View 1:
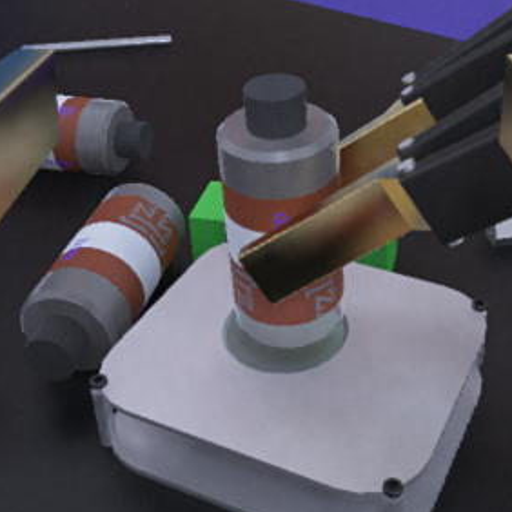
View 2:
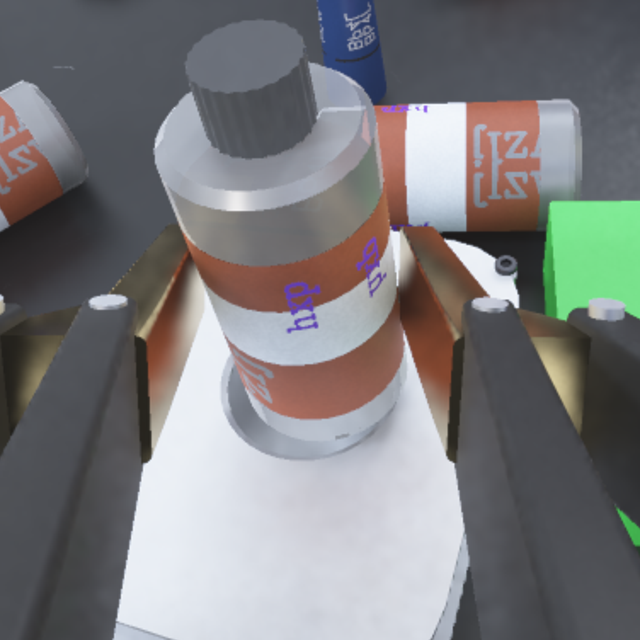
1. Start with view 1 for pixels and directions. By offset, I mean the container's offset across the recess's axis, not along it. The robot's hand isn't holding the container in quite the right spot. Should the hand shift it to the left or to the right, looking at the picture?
It should shift it to the left.
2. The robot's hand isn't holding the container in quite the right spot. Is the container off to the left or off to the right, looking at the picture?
It's off to the right.
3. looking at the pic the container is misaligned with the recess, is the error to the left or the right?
to the right
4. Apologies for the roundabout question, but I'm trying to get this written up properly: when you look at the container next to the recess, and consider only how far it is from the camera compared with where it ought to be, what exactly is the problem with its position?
It's too far from the camera
